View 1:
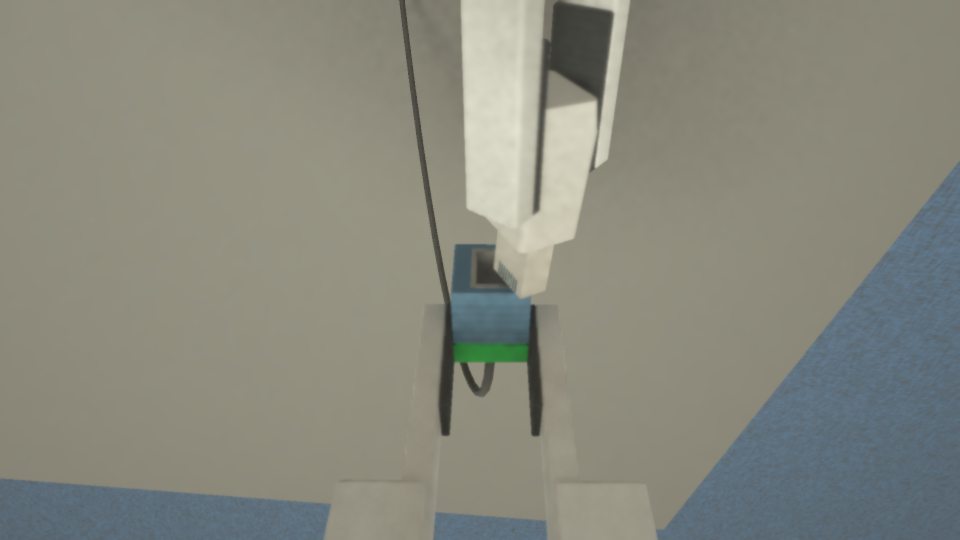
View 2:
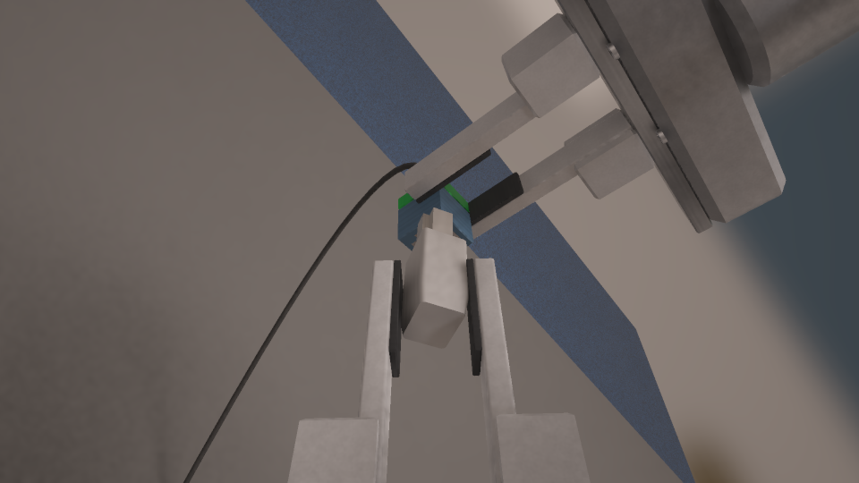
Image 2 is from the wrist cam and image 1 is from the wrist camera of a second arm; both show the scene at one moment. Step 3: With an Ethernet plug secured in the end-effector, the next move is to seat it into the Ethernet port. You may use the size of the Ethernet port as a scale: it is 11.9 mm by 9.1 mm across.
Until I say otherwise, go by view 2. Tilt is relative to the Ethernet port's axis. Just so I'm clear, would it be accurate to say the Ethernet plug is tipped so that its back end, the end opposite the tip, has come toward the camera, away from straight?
Yes
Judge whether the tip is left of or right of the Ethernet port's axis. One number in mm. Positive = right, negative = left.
0.5
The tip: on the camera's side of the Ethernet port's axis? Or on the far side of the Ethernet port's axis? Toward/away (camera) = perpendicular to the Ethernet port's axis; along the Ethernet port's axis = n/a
Camera's side
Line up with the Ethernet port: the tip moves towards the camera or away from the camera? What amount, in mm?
Away, 8.1 mm
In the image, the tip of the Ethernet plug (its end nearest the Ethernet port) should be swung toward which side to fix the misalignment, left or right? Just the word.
left
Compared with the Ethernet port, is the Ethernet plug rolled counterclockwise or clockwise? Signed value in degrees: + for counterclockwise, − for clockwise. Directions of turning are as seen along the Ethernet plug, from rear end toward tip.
30
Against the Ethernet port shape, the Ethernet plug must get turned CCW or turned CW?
CW
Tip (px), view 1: (518, 280)
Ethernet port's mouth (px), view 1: (490, 267)
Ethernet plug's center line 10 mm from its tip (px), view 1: (524, 244)
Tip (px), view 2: (436, 223)
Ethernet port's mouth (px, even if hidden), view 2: (436, 241)
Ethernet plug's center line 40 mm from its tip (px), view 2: (433, 313)
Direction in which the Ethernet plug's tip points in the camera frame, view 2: [0.02, -0.62, 0.78]
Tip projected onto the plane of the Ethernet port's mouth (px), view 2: (436, 222)
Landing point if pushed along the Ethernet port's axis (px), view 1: (518, 282)
